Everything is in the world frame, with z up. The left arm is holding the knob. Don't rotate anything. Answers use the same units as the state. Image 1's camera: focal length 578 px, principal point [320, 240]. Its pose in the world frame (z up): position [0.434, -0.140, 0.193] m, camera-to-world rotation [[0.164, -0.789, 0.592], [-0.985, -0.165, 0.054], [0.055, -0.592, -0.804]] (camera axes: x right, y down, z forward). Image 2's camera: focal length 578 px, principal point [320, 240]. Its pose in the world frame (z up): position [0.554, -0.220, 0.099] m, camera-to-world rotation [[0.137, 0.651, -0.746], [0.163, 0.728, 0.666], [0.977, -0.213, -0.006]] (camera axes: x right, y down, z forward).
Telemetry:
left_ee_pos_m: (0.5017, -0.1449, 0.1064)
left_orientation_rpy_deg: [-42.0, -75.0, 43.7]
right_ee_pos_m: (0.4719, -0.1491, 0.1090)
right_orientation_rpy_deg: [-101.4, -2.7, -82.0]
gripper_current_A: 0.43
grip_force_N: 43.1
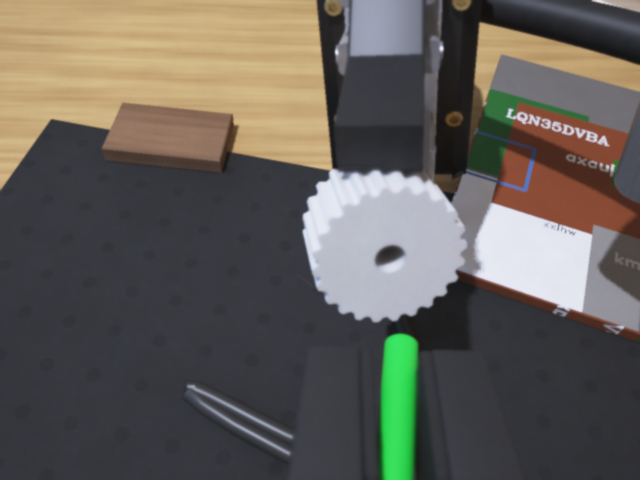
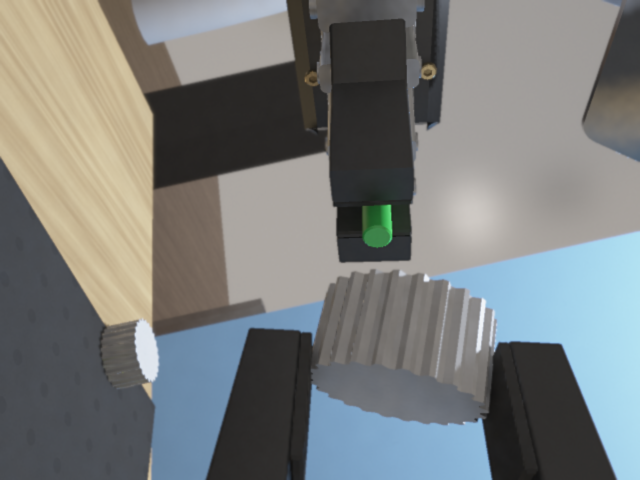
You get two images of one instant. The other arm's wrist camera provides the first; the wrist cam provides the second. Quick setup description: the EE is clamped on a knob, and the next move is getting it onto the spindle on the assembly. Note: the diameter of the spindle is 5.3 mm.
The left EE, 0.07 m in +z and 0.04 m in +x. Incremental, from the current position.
(0.0400, 0.0000, 0.0700)
